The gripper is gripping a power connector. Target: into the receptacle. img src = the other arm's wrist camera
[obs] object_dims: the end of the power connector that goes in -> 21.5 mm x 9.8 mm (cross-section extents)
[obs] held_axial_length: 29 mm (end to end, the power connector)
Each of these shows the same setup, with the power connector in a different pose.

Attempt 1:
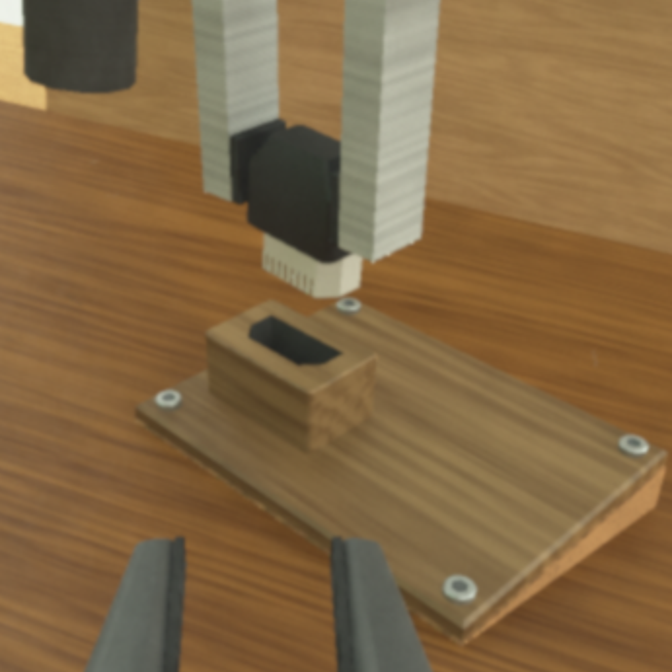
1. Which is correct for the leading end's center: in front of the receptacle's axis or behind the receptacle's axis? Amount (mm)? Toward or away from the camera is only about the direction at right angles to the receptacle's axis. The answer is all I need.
Behind, 3.7 mm
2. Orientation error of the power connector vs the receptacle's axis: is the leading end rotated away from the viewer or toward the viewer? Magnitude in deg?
Away, 2.2 deg
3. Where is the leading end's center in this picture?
(304, 275)
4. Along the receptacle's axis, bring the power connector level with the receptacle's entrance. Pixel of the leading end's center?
(303, 333)

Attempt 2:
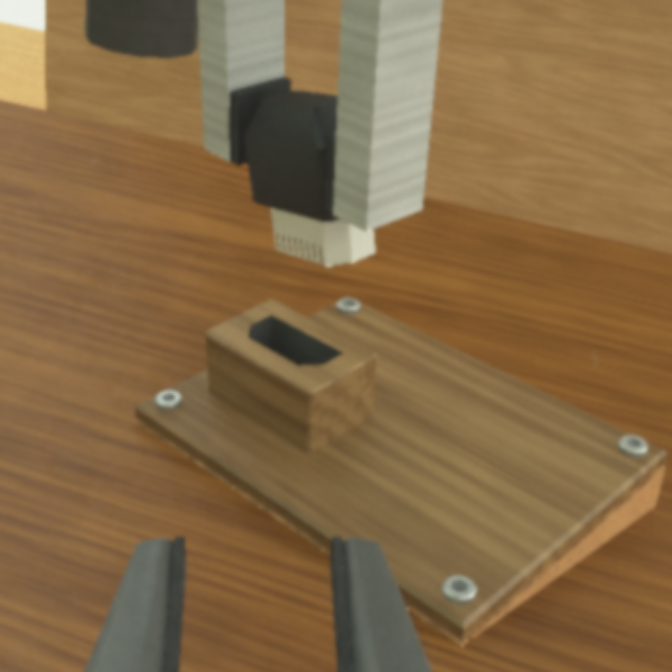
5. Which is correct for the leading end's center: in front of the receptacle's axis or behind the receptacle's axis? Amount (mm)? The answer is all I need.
In front, 3.3 mm
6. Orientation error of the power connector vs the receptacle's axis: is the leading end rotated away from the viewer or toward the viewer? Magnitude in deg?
Toward, 6.9 deg
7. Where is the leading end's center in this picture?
(319, 250)
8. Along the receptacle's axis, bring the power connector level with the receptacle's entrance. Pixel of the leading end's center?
(316, 351)

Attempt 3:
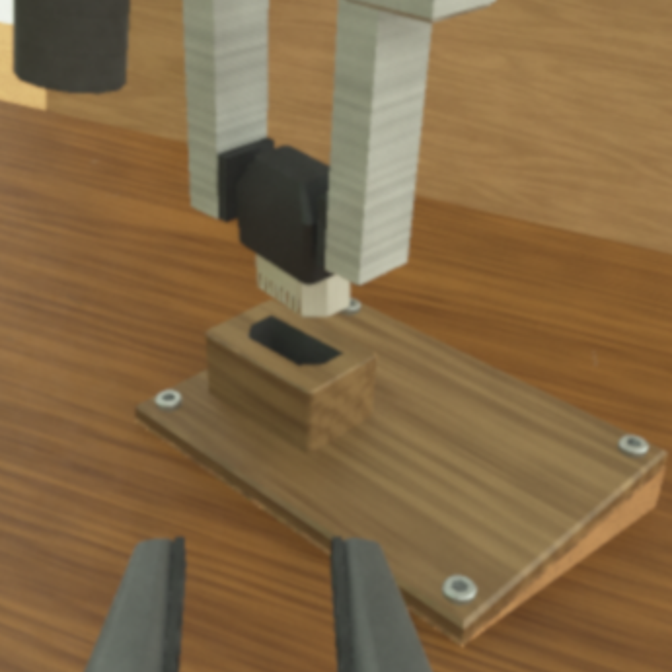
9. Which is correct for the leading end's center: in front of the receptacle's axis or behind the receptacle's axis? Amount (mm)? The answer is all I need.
Behind, 1.6 mm
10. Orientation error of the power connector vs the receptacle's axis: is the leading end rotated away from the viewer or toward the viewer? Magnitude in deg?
Away, 3.1 deg
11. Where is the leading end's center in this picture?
(298, 293)
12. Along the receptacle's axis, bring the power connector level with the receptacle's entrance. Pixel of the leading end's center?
(297, 338)

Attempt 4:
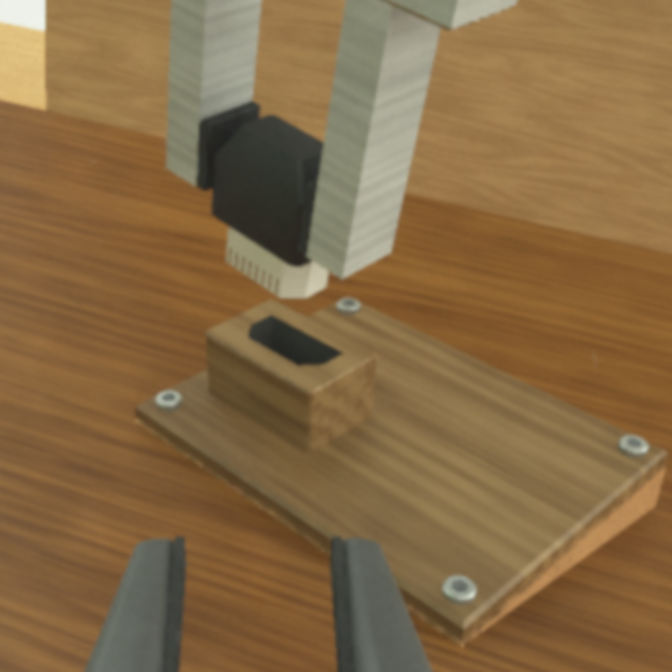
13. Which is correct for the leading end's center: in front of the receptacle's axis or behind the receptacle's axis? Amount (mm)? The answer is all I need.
In front, 3.9 mm
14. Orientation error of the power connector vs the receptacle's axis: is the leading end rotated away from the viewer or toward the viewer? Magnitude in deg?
Away, 6.5 deg
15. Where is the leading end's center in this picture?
(269, 271)
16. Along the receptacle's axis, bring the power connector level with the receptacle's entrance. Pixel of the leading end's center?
(269, 352)

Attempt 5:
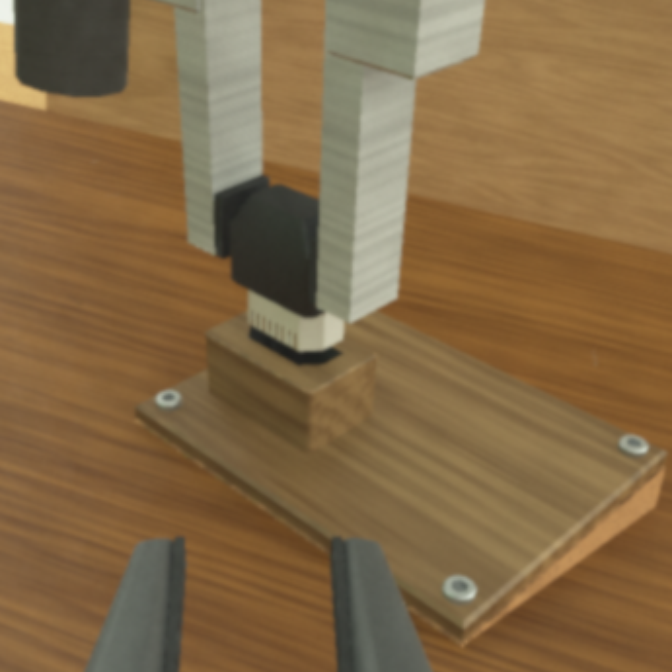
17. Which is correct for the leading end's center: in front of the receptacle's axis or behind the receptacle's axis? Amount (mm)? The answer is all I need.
0.0 mm
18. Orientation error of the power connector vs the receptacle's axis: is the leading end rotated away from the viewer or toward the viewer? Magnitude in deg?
0.0 deg
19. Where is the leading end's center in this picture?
(289, 329)
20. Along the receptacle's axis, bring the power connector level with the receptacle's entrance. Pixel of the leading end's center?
(289, 342)
